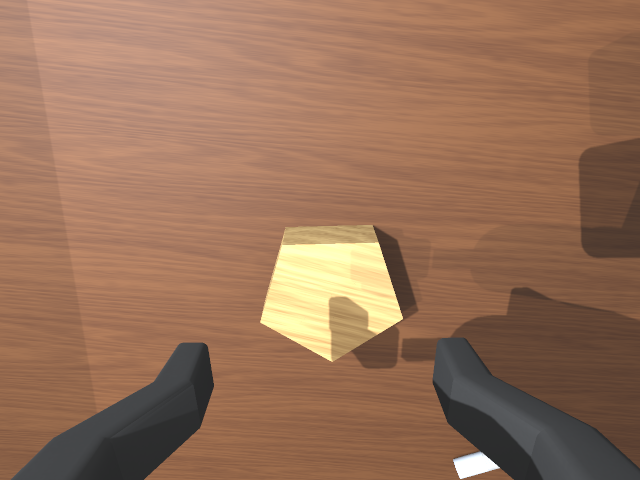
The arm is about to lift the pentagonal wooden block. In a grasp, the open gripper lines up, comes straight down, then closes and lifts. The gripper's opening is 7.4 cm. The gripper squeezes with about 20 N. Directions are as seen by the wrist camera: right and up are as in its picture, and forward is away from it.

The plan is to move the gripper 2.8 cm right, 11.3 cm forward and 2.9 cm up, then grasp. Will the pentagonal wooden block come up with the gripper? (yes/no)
no
